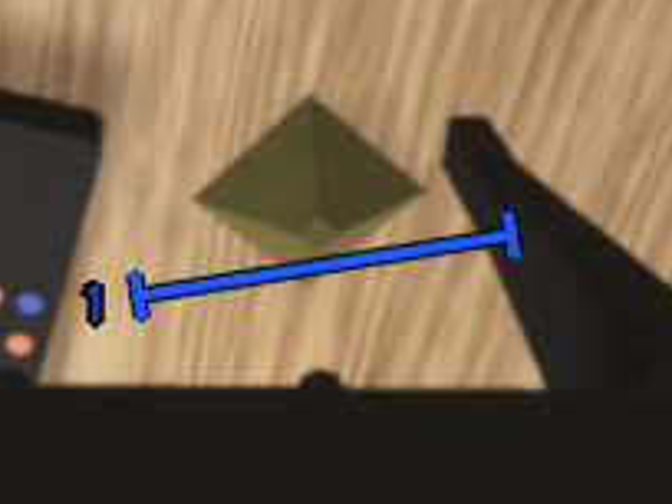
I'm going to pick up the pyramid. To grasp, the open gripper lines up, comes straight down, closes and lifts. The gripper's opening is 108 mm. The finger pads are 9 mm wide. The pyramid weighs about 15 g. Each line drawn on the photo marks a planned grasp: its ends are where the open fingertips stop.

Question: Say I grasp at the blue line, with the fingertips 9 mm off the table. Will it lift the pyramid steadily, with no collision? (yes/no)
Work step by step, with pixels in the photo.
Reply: Open fingertips: (138, 296) and (511, 234)
Way in: clear.
The fingers overlap it by 3 mm from their tips.
They meet a corner or a slope.
That's too steep for friction to hold.
Answer: no
